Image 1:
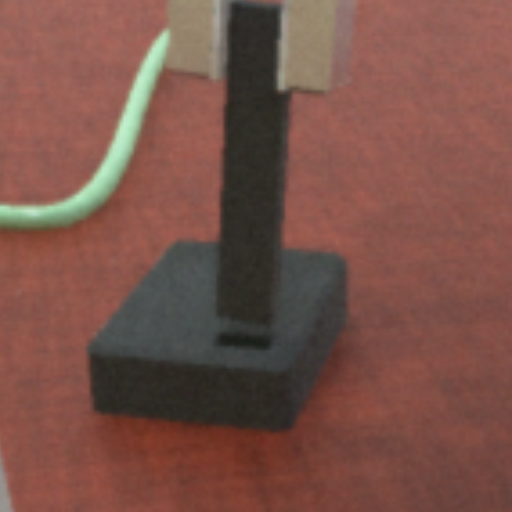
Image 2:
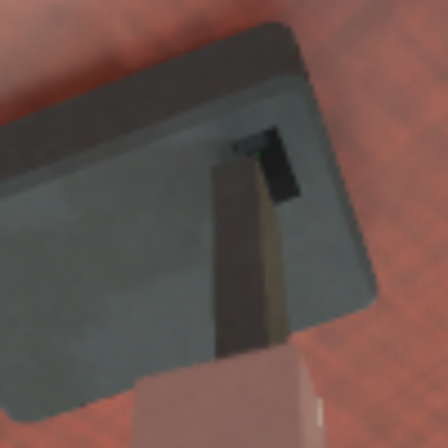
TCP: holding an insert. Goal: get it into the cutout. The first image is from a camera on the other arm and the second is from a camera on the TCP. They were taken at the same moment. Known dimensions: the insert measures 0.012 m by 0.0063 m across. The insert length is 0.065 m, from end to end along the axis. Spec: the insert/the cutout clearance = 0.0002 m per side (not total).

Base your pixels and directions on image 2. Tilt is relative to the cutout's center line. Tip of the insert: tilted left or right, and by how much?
Right by 6°
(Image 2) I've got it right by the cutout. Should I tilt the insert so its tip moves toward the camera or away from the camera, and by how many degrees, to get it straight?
Tip toward the camera, 2°
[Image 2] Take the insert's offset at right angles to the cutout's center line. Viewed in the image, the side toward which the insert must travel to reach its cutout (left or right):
Right
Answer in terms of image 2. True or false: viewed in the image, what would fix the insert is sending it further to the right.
True
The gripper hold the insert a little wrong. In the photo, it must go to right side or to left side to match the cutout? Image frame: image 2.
Right side
